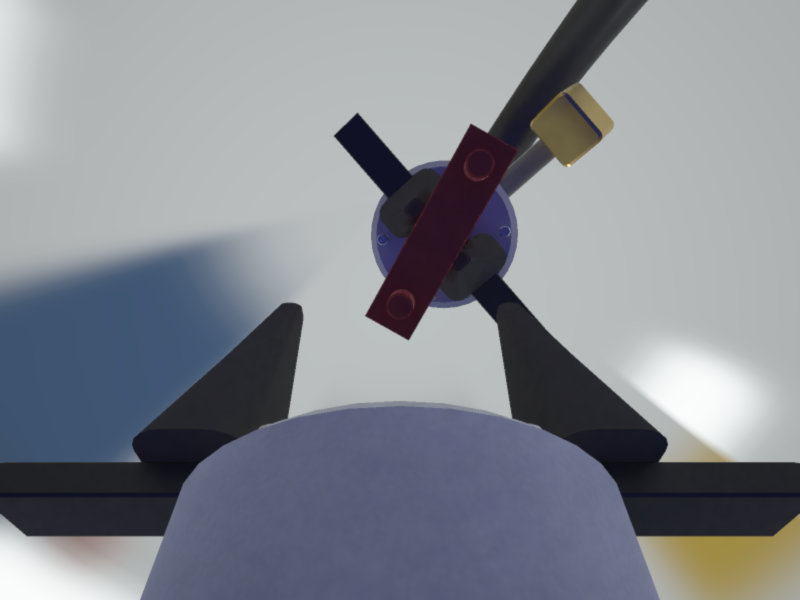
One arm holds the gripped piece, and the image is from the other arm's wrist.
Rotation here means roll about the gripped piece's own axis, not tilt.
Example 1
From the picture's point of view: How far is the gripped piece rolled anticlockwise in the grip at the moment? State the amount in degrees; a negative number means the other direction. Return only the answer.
+19
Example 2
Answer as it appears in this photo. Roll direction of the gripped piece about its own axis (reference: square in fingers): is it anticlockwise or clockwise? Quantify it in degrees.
19° anticlockwise
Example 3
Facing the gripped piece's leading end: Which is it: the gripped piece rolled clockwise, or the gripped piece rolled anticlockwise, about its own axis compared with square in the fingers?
anticlockwise
